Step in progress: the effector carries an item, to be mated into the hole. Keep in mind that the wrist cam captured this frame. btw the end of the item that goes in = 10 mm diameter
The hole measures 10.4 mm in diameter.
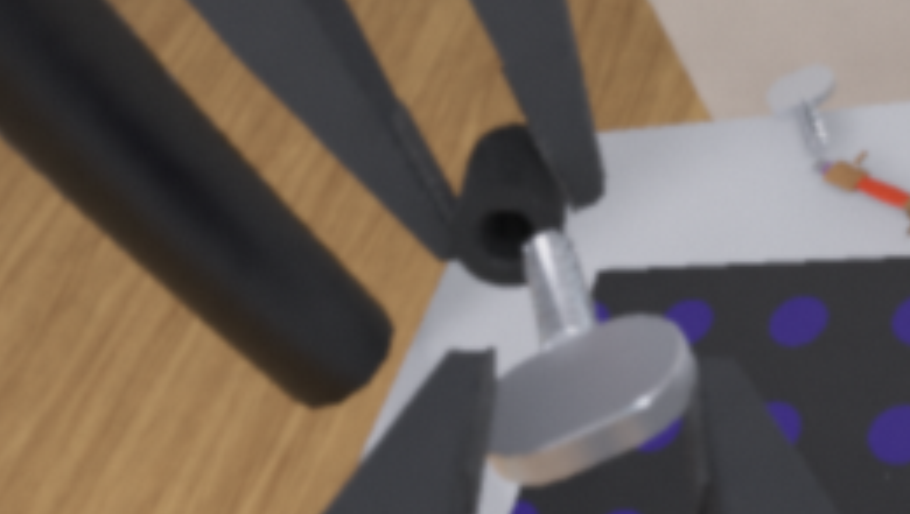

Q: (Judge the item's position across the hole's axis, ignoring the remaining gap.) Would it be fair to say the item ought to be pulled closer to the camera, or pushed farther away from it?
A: pulled
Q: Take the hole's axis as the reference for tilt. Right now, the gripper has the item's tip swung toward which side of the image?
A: Left
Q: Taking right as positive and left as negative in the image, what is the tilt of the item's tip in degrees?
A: -9°
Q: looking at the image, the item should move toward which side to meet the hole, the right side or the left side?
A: the left side
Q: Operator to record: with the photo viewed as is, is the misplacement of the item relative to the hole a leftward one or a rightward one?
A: Rightward
